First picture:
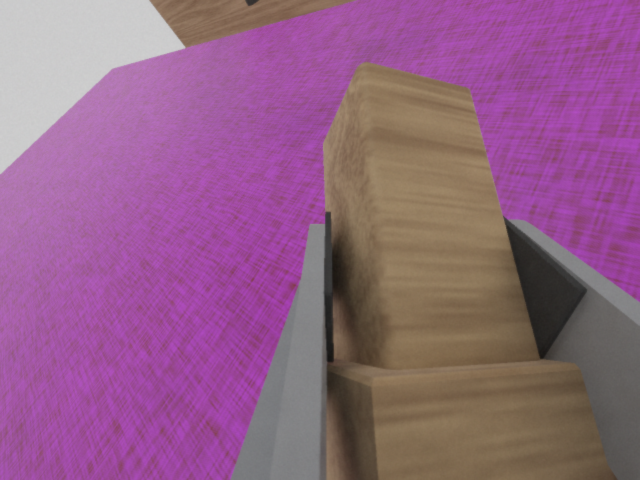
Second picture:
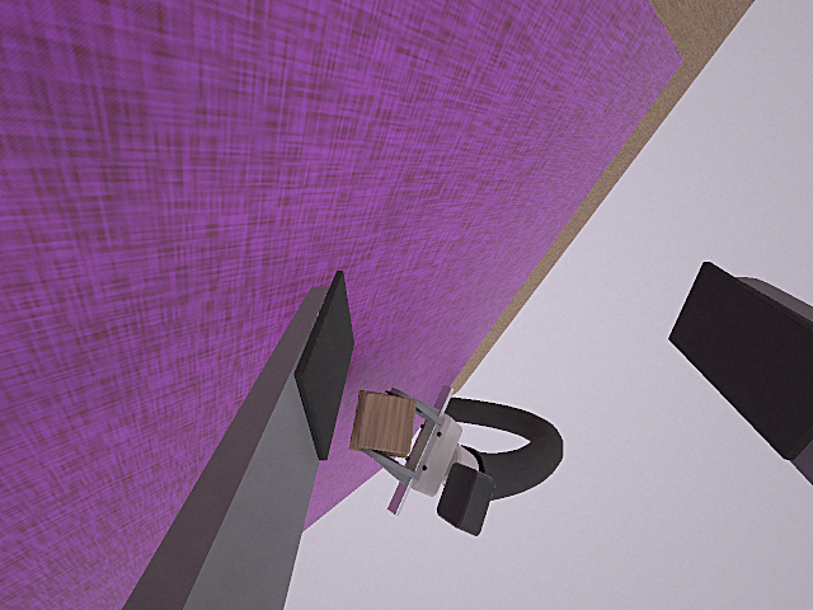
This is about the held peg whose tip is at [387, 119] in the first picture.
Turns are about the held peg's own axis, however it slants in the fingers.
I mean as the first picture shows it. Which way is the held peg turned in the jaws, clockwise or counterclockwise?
Clockwise
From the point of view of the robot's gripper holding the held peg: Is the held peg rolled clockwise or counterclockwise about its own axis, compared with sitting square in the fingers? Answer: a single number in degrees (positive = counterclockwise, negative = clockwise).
-19
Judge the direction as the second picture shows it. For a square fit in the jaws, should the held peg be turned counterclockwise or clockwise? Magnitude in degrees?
Clockwise, 19 degrees
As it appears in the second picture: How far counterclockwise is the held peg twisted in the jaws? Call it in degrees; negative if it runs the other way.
19
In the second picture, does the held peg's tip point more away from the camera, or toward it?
Toward
